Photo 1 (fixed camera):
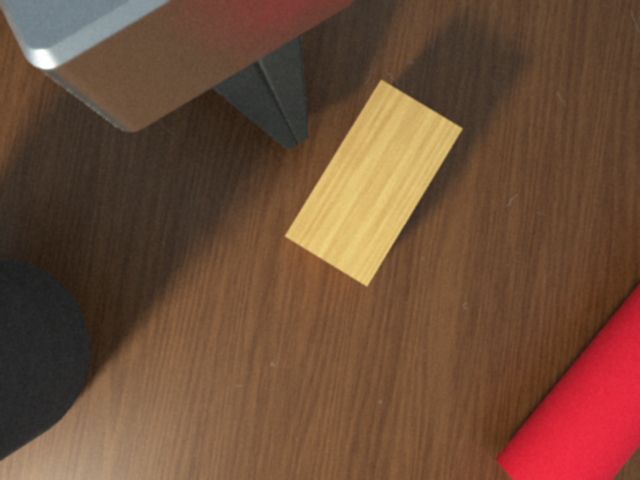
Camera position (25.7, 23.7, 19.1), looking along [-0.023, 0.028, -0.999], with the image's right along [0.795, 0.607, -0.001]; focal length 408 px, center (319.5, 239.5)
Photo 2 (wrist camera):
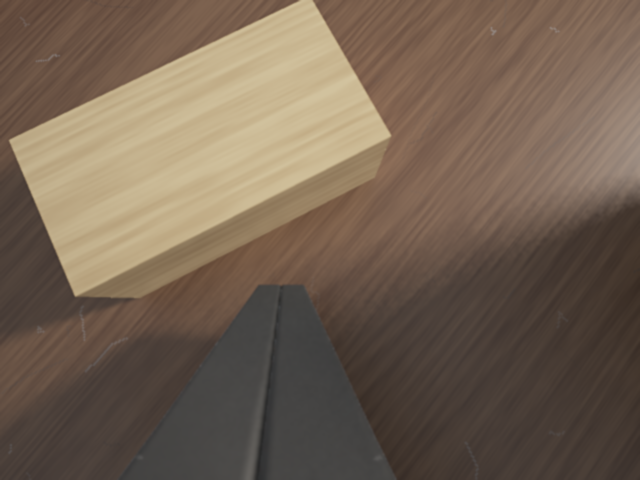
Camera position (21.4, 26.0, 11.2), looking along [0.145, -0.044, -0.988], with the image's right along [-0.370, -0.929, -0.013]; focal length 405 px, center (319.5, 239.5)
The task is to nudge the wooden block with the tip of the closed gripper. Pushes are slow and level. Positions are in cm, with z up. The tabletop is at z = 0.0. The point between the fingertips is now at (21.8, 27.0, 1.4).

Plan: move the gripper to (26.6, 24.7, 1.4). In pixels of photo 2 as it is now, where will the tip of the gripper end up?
(297, 93)

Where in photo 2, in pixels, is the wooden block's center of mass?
(216, 161)

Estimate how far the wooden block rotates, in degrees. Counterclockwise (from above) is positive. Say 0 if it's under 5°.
37

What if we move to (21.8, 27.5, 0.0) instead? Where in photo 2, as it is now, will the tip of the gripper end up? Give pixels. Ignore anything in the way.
(268, 308)

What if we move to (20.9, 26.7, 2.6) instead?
(304, 336)
